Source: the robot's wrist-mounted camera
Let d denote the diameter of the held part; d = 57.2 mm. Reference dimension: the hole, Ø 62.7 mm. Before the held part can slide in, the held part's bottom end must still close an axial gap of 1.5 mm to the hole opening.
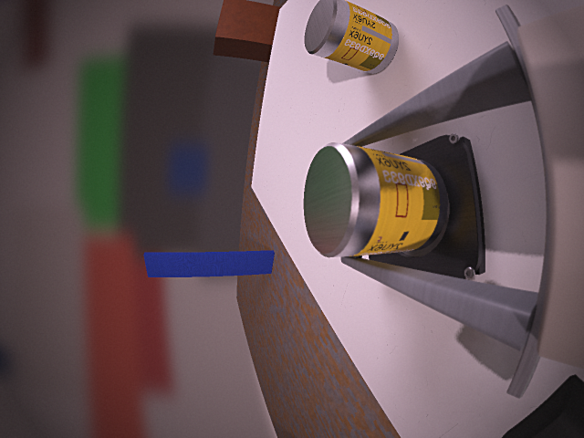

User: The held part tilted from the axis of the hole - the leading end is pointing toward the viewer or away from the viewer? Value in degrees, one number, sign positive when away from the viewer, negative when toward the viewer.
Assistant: -2.9

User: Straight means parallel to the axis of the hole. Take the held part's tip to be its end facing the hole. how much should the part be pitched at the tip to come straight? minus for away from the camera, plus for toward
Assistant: -2.9°

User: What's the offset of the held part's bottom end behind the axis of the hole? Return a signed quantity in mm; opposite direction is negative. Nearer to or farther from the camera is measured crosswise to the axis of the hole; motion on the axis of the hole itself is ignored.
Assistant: -5

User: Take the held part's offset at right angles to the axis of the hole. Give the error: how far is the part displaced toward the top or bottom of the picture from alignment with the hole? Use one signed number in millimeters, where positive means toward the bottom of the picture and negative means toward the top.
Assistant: -3 mm

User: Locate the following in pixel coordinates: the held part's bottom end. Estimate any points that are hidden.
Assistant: [413, 204]

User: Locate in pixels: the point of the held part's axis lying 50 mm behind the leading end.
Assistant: [348, 200]

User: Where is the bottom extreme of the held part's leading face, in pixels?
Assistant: [410, 246]

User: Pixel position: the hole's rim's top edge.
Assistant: [410, 161]

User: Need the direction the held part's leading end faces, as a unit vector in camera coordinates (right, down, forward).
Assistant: [0.95, 0.01, 0.32]

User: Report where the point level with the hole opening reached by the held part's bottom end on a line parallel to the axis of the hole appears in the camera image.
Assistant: [415, 205]

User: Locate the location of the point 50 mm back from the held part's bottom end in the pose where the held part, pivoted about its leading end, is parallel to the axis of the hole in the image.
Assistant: [351, 201]

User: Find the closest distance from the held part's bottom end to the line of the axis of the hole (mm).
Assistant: 6 mm
